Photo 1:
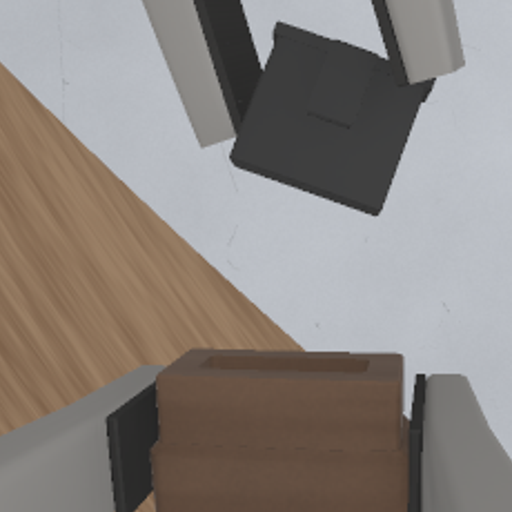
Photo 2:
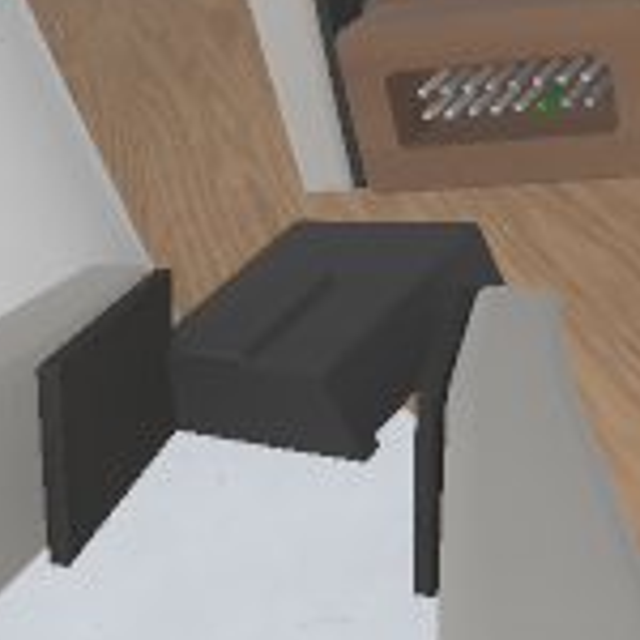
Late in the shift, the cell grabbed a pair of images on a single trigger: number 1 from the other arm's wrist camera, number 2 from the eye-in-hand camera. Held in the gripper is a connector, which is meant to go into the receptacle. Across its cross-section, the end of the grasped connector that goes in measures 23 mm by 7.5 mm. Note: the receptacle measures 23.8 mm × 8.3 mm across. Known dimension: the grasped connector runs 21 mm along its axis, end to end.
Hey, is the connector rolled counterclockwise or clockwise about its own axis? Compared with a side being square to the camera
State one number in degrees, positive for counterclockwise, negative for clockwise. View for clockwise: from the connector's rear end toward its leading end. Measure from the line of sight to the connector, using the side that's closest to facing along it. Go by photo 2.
-30
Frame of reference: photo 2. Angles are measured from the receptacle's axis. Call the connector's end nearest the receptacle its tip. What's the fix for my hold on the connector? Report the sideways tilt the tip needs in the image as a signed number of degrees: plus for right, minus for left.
-16°
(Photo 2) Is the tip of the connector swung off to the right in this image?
Yes.
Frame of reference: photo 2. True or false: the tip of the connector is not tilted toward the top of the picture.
False
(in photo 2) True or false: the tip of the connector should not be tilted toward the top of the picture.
True
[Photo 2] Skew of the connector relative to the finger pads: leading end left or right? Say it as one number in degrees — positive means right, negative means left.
30
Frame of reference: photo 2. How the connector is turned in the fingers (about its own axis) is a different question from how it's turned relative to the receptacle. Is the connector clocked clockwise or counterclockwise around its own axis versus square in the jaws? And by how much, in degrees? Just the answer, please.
counterclockwise, 26°
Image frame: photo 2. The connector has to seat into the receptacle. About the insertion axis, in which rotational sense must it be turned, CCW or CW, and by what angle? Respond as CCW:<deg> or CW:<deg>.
CW:6
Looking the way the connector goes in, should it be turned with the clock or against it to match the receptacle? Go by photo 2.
With it
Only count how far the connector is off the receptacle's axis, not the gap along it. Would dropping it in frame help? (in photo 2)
No
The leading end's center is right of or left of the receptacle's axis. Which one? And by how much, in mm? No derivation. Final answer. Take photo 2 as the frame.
left, 1 mm
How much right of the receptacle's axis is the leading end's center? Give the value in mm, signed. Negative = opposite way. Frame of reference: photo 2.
-1
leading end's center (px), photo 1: (304, 188)
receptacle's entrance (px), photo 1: (284, 363)
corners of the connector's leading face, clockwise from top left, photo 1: (227, 158), (381, 212), (377, 217), (233, 166)
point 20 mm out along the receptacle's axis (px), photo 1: (283, 221)
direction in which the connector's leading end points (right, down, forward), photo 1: [-0.33, 0.94, -0.03]
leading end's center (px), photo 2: (397, 255)
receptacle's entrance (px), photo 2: (499, 102)
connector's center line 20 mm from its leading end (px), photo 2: (248, 396)
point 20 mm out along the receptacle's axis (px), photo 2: (424, 176)
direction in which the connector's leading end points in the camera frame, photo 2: [0.51, -0.54, 0.67]
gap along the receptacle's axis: 25 mm
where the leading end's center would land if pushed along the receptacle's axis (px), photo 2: (491, 155)
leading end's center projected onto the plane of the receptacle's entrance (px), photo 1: (304, 355)
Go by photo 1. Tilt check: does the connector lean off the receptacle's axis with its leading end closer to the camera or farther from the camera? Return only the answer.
closer
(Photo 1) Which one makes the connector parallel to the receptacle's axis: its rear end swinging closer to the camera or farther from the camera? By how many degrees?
closer, 8°
